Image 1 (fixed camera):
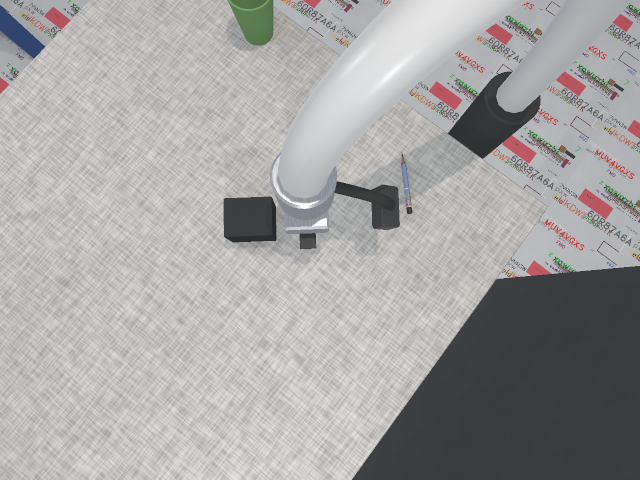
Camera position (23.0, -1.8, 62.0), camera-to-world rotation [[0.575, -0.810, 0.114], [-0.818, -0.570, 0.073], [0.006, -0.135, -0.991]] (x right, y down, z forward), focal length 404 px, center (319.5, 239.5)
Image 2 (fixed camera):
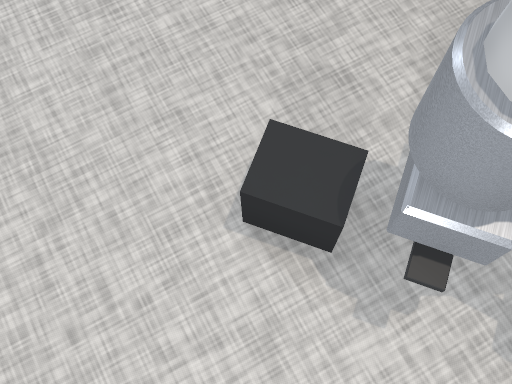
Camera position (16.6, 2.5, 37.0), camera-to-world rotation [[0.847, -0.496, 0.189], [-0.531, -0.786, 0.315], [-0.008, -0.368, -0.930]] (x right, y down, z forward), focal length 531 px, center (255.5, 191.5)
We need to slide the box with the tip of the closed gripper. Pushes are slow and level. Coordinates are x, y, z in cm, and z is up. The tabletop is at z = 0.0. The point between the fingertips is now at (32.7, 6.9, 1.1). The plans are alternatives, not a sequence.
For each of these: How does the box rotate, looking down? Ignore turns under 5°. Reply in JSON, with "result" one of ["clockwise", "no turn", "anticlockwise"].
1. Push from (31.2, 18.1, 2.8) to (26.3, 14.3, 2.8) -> {"result": "anticlockwise"}
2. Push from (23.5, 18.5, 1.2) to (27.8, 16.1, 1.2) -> {"result": "clockwise"}
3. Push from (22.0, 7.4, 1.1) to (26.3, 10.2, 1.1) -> {"result": "anticlockwise"}
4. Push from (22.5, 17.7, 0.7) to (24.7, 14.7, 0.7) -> {"result": "no turn"}
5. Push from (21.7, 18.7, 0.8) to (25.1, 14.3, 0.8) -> {"result": "no turn"}
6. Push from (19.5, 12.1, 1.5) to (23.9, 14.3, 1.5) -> {"result": "clockwise"}
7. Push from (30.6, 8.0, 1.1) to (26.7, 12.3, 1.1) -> {"result": "no turn"}
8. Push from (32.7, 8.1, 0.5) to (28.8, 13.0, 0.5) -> {"result": "anticlockwise"}
